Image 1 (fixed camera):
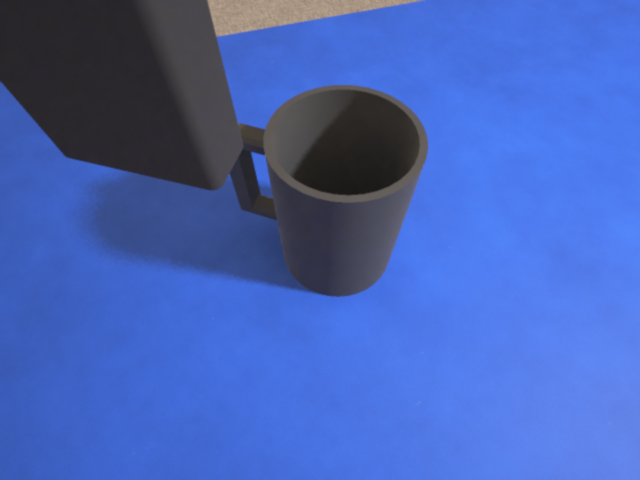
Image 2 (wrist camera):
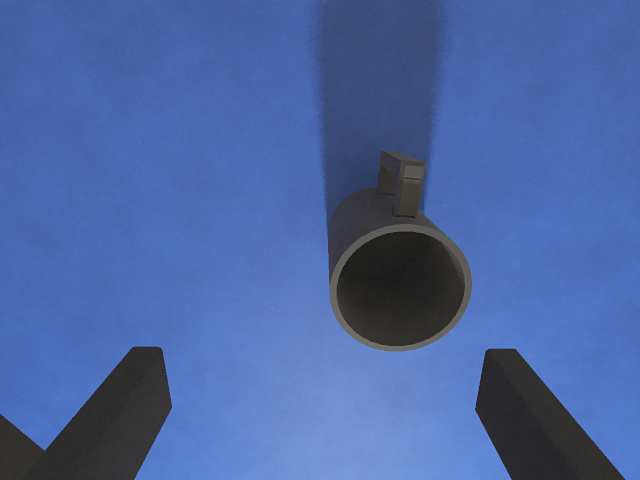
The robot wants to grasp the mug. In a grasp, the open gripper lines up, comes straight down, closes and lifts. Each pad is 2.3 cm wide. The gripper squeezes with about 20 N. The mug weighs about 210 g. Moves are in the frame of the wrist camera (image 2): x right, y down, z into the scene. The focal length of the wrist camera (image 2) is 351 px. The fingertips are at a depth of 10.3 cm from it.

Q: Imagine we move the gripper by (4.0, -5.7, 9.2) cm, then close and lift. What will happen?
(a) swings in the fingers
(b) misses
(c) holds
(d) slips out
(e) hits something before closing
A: c
